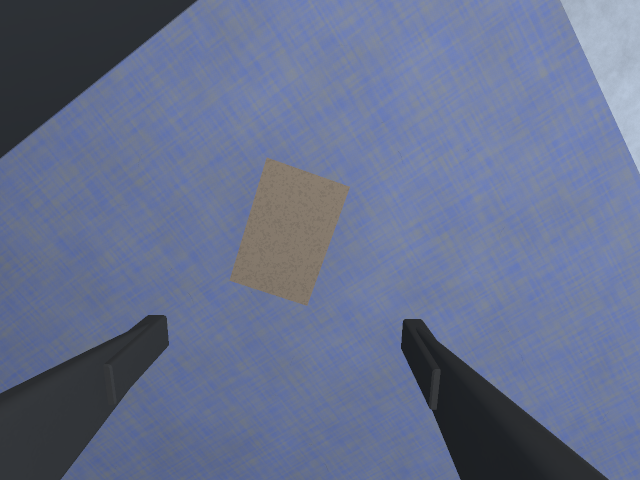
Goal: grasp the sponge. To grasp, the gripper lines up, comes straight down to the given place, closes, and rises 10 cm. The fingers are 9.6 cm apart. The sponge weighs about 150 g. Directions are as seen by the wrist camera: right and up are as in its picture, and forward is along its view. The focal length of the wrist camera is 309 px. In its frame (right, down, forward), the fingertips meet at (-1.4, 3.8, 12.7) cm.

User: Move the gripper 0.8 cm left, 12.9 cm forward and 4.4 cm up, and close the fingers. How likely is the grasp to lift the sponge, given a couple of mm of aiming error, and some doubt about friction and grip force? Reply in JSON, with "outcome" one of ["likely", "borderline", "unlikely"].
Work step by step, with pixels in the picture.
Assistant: Open fingertips: (235, 231) and (350, 233)
Their height above the table: 0.9 cm
Way in: clear.
The fingers overlap it by 1.9 cm from their tips.
Width at the pads: 7.1 cm
Once gripped, the pads press on it about 15° from head-on.
Weight: about 150 g
Center of mass: (289, 232), 0.2 cm horizontally from the middle of where it's gripped
The pads can hold that.
Answer: {"outcome": "likely"}
